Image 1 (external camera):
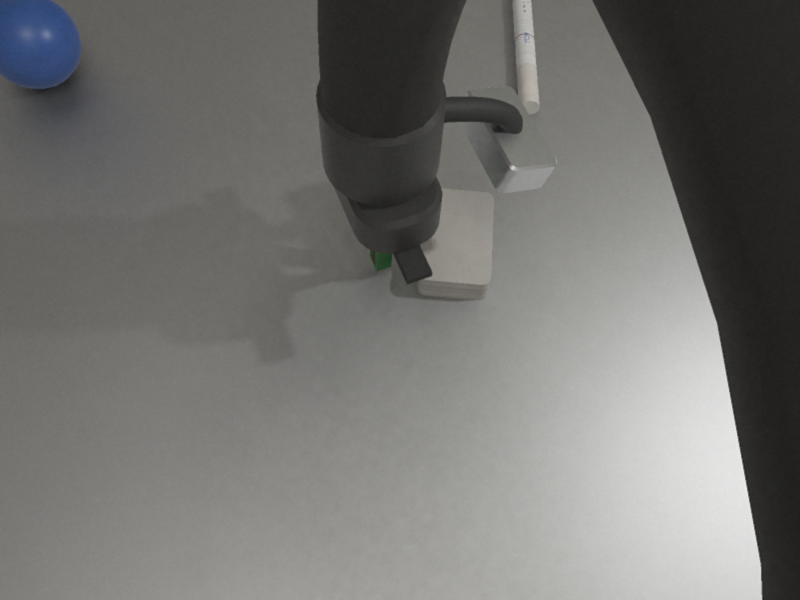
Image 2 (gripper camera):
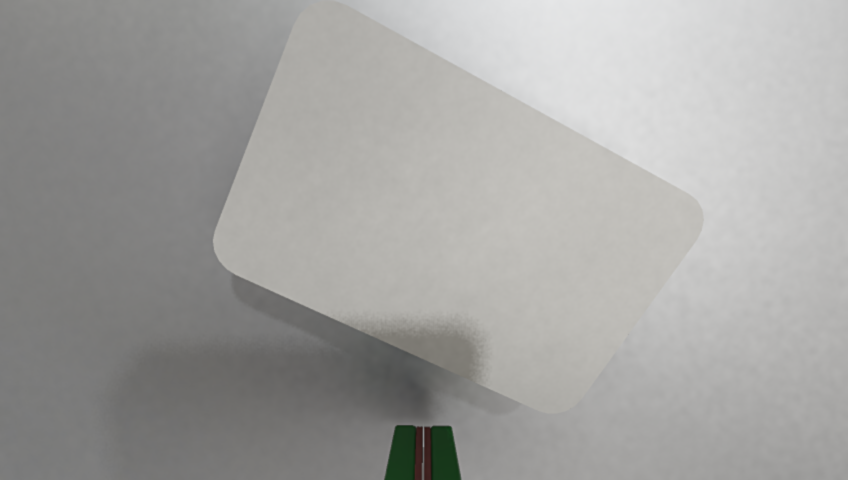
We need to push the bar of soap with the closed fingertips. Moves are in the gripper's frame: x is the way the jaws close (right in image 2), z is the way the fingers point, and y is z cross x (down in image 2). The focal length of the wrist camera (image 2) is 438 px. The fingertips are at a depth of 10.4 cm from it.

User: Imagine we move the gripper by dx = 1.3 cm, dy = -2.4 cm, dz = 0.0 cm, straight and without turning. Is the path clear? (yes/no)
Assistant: no

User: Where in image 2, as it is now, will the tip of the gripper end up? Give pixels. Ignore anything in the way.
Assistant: (483, 358)

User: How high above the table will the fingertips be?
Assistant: 1.1 cm
